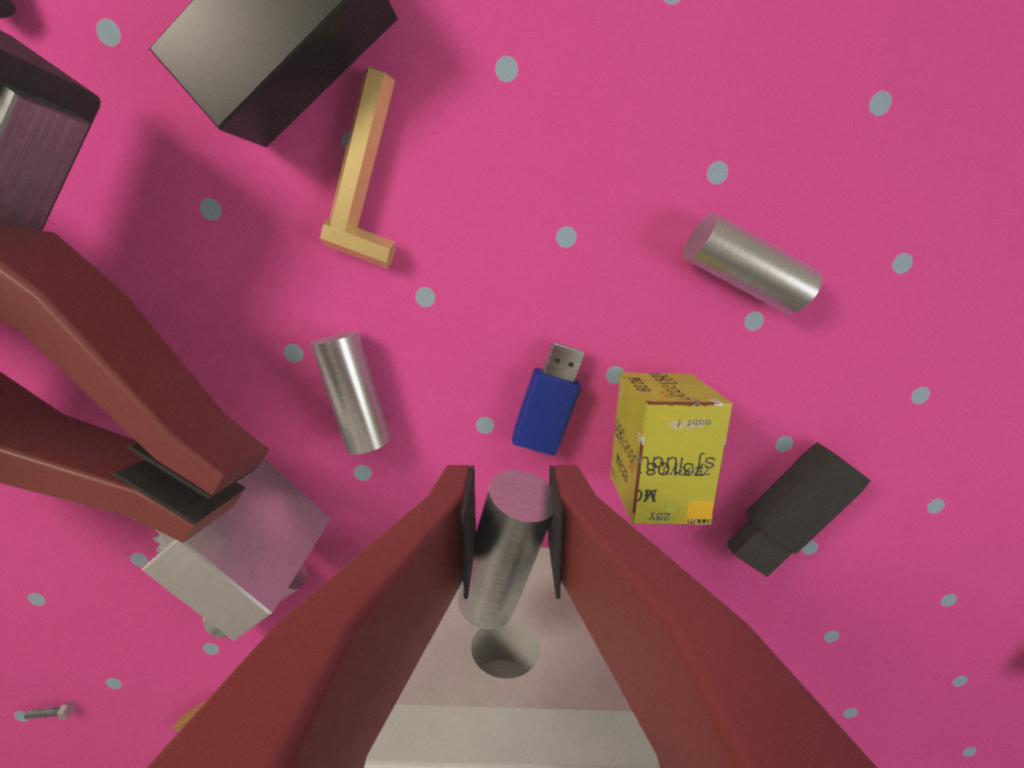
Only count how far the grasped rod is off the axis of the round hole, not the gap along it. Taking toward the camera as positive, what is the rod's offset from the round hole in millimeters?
2.9 mm

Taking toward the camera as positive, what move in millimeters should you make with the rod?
-2.9 mm

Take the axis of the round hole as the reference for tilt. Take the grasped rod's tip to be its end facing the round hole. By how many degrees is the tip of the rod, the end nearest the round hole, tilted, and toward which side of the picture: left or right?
11° to the left

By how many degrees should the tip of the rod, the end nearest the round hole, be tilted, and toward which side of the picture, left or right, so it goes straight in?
11° to the right

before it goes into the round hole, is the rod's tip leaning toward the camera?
no

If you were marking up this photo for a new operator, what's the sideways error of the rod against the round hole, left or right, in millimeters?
Left, 6.3 mm
